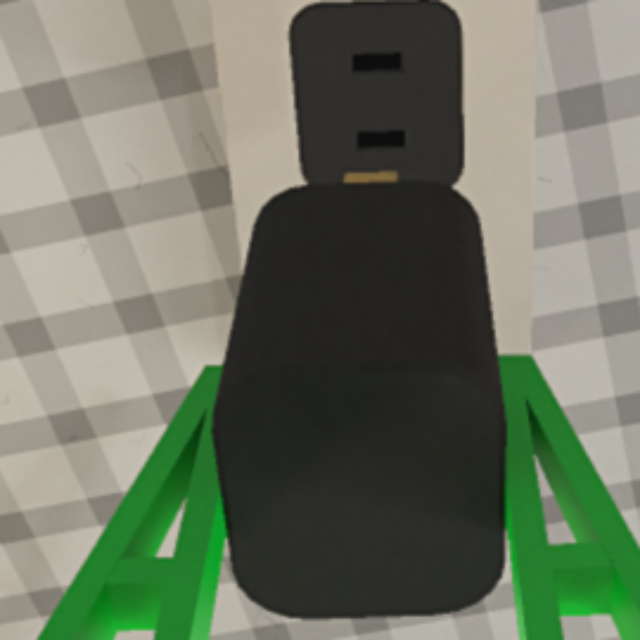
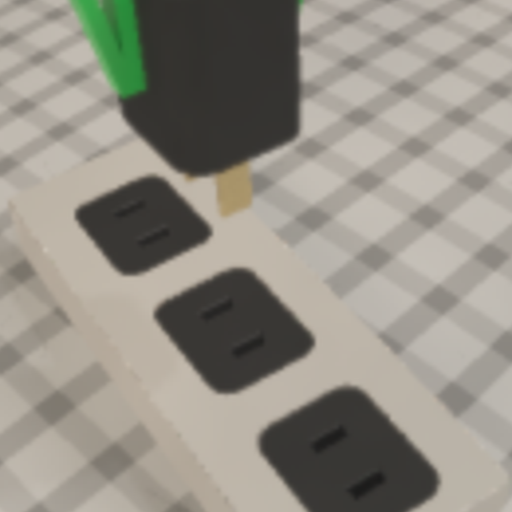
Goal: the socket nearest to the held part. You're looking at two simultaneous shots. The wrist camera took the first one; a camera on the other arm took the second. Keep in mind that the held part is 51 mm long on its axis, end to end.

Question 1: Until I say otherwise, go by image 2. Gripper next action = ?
It's lined up and straight, so slide it straight in.
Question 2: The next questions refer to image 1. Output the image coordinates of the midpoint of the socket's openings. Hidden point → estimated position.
(378, 102)
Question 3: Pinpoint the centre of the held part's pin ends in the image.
(373, 222)
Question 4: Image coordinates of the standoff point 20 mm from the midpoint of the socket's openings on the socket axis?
(376, 158)
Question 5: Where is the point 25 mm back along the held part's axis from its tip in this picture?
(369, 335)
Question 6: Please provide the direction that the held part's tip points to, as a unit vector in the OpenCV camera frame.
[-0.01, -0.49, 0.87]
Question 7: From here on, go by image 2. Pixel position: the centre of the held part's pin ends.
(217, 193)
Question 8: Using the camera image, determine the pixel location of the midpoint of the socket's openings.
(232, 326)
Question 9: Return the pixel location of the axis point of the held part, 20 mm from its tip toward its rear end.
(208, 106)
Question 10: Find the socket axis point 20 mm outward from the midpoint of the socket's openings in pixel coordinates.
(225, 260)
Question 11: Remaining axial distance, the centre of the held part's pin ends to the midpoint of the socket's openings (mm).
38.0 mm
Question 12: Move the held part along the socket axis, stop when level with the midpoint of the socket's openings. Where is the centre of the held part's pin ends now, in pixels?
(233, 327)
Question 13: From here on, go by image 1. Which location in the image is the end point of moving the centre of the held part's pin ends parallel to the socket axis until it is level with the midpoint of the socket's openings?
(378, 103)
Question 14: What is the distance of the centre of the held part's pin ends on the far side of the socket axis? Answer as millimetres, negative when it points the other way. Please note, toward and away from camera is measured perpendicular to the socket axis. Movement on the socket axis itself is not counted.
0.3
